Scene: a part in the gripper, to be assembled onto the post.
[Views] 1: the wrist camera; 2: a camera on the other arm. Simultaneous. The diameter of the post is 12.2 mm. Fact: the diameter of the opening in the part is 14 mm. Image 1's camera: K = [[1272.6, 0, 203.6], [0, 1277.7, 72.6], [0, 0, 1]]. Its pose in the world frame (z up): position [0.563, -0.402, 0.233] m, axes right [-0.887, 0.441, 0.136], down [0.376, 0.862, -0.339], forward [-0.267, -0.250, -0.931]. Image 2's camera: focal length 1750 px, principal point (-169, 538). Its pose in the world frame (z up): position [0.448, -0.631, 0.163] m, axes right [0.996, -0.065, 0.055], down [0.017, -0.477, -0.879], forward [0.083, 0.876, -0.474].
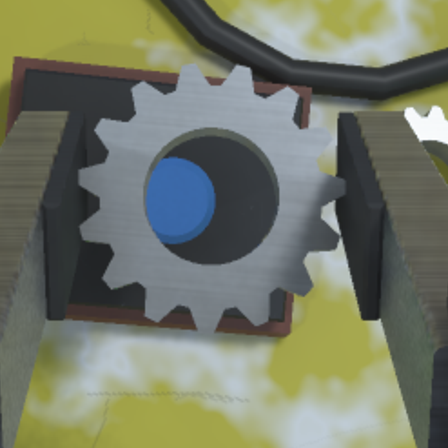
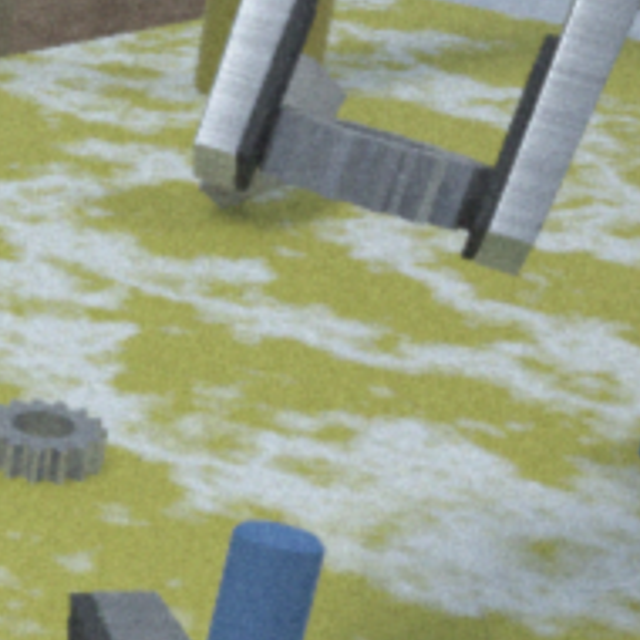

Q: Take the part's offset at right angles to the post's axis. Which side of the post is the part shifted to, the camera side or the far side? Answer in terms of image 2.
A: The camera side, 0.7 mm.
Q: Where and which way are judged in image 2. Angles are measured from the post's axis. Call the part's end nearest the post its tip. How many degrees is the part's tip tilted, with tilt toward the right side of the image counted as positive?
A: -6°
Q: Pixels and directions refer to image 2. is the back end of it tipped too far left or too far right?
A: right
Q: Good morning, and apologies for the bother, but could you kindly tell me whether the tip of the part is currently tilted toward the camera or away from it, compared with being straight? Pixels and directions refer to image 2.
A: Away
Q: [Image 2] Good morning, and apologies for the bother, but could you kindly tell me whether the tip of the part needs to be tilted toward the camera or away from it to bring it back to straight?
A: Toward
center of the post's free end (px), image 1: (173, 200)
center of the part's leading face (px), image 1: (210, 200)
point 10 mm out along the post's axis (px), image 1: (180, 201)
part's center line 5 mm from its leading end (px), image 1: (211, 197)
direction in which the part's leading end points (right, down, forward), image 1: [0.00, 0.16, 0.99]
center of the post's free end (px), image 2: (281, 530)
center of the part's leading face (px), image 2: (361, 197)
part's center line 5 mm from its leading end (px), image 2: (376, 158)
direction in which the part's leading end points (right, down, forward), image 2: [-0.25, 0.90, 0.35]
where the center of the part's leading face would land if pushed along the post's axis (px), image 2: (280, 531)
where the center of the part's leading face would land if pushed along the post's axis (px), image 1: (173, 195)
